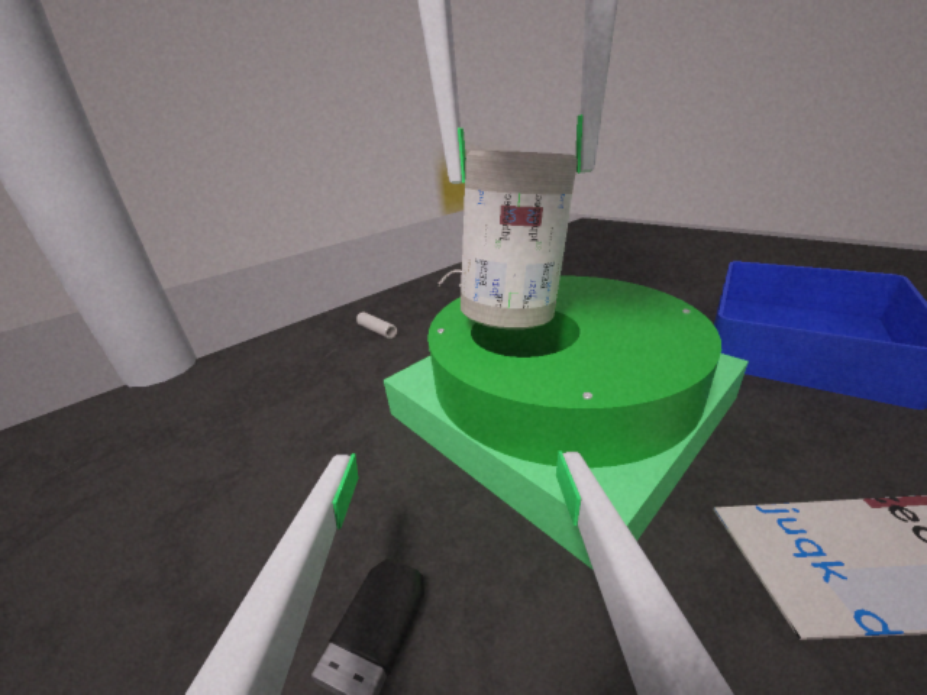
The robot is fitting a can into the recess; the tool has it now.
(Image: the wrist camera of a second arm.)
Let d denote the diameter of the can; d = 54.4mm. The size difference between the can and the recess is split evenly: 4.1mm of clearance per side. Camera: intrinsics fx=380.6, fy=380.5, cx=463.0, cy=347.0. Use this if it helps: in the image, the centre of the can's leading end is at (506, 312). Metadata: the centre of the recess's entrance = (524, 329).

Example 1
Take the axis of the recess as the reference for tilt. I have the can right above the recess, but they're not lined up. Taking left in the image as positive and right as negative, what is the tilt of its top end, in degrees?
-7°
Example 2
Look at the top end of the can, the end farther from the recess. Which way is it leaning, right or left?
Right
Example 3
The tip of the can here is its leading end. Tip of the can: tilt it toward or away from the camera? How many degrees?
Away, 4°
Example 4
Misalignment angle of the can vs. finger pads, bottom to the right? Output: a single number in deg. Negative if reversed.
-7
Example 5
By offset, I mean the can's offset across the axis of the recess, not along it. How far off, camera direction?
6 mm too far from the camera.
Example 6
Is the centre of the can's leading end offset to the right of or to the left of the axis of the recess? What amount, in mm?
left, 10 mm
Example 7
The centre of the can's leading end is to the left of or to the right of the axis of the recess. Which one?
left
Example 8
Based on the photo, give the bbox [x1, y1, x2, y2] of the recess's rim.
[471, 307, 579, 357]
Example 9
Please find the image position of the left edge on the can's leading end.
(464, 309)
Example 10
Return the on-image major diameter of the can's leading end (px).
86 px
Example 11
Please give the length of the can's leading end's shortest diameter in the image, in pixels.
30 px
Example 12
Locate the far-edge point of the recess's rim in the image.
(522, 307)
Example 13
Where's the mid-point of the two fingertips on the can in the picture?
(519, 177)
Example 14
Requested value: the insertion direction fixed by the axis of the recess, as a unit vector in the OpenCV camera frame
[0.08, 0.86, 0.50]
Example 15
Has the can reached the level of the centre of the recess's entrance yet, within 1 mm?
no
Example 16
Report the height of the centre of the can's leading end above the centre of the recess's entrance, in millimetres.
8 mm
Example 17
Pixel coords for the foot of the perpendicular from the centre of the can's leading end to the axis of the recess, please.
(524, 316)
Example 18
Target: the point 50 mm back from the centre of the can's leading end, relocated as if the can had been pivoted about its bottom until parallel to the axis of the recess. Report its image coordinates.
(503, 225)
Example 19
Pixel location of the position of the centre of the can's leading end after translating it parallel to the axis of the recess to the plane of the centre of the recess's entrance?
(506, 325)
